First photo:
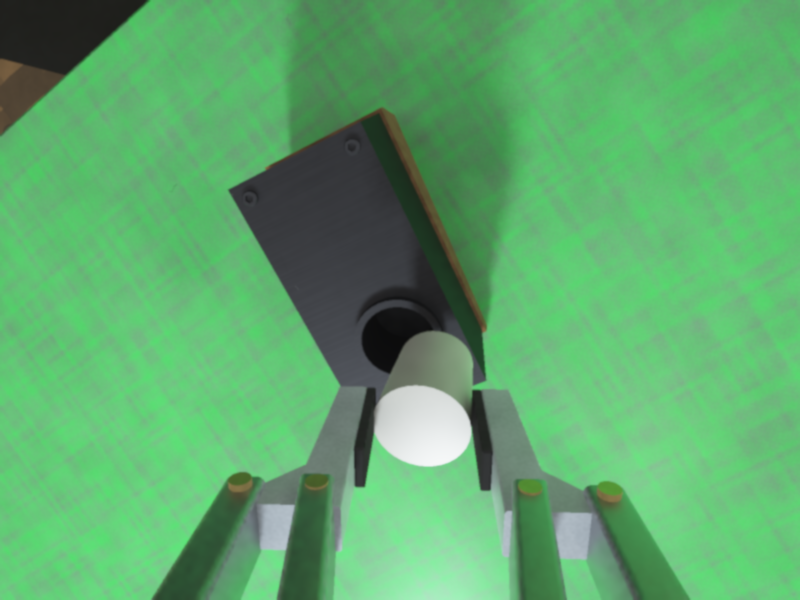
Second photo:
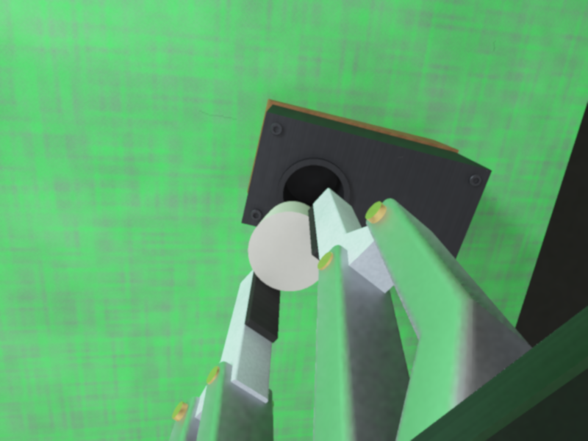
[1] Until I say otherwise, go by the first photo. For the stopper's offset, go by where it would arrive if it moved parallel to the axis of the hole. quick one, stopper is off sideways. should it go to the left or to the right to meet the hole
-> to the left

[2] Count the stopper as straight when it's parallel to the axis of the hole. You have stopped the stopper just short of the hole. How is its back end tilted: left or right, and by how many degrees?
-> Left, 4°

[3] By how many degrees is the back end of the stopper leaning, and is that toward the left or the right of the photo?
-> 4°, toward the left.

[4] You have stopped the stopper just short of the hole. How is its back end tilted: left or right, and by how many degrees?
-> Left, 4°

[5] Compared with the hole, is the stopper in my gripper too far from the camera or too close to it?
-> It's too close to the camera.

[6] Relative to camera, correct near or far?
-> Far

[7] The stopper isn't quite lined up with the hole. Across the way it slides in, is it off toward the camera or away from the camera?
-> toward

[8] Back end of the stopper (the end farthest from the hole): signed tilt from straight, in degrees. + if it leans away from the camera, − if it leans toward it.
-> 6°

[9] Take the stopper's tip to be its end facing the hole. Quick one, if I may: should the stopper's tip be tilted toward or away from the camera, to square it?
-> Away
